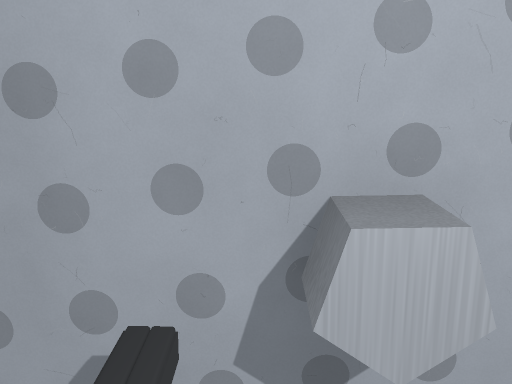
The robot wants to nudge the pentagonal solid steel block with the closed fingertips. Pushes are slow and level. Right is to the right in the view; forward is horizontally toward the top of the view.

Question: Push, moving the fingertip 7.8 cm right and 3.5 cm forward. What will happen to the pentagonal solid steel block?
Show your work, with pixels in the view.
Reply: The push goes from (152, 343) to (401, 242).
In the view, it goes mostly right.
The center of mass is at (387, 275). Projected to the push's height, it's at (400, 294).
The push's line passes above the center of mass.
Pushing right, above the center of mass, turns it clockwise.
Answer: It slides, and turns clockwise by about 30° (seen from above).
